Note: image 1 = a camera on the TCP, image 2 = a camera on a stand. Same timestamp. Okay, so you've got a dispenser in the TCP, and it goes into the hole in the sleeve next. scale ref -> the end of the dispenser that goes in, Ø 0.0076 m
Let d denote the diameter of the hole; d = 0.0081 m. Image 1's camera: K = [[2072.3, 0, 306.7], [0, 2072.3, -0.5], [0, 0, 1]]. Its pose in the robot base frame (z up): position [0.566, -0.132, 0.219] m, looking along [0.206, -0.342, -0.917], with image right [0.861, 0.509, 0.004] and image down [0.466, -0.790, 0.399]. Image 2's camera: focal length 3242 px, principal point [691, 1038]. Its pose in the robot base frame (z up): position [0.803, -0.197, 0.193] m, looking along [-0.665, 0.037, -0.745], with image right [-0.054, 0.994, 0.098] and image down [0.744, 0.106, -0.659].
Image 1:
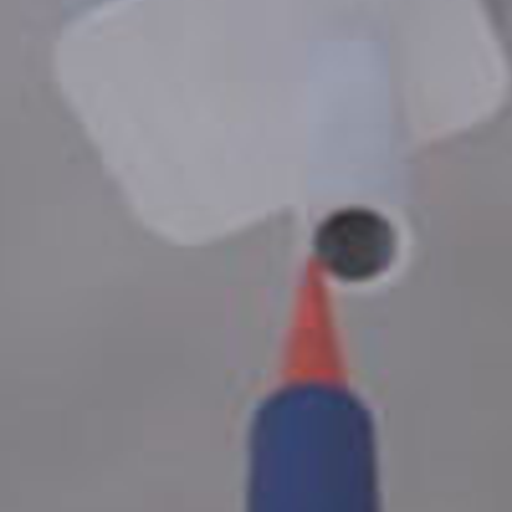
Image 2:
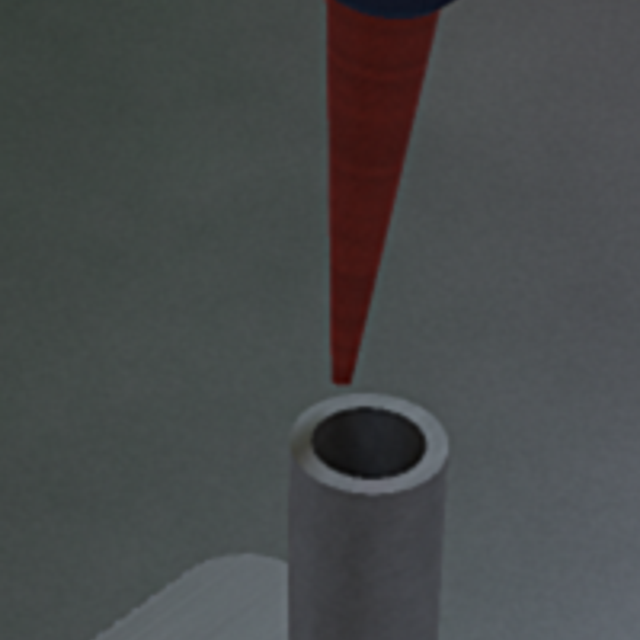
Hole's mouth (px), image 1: [355, 244]
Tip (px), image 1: [311, 262]
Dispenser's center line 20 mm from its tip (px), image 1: [311, 366]
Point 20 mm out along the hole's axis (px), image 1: [360, 363]
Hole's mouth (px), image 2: [369, 442]
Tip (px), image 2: [341, 379]
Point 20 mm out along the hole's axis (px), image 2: [376, 199]
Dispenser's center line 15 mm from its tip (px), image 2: [362, 194]
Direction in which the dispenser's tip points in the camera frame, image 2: [-0.17, 0.68, 0.71]
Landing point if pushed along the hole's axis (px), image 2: [340, 409]
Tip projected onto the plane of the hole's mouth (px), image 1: [311, 248]
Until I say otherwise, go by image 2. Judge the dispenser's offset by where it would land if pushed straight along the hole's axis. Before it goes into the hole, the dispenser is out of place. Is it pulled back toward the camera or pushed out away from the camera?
Pushed out
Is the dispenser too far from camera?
Yes
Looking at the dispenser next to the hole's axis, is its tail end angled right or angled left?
Right
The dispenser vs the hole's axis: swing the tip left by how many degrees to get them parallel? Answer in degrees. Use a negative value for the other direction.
-4
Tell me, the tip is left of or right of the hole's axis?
Left
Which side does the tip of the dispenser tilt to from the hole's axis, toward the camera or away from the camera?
Toward
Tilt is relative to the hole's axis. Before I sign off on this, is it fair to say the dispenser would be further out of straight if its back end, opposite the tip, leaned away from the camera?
Yes
